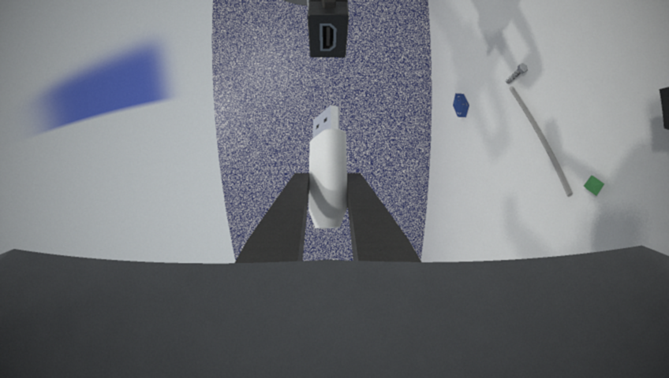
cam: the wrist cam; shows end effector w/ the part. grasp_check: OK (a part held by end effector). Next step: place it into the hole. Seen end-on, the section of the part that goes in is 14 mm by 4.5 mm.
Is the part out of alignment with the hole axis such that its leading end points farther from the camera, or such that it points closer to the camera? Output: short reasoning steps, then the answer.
If it were straight, the part would be seen about 56° from end-on
It's seen about 64° from end-on
Its rear end leans 64 - 56 = 8° farther from the camera, so its leading end points closer to the camera
Answer: closer

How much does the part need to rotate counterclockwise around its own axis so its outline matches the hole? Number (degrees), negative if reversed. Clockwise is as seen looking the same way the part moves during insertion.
+27

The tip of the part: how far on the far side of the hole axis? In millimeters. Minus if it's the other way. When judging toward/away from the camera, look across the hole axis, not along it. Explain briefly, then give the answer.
Leading end at [327, 113], hole at [328, 37]
Gap along the axis ≈ 41.5 mm
Pushed straight in, it lands at [327, 37]
Its miss has a component of 0.2 px closer to the camera
Scale that way ≈ 1.65 px/mm
Offset = 0.2 / 1.65 = 0.1 mm
Answer: -0.1
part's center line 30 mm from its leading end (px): [327, 197]
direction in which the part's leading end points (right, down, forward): [-0.01, -0.98, 0.18]
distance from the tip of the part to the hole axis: 0.2 mm
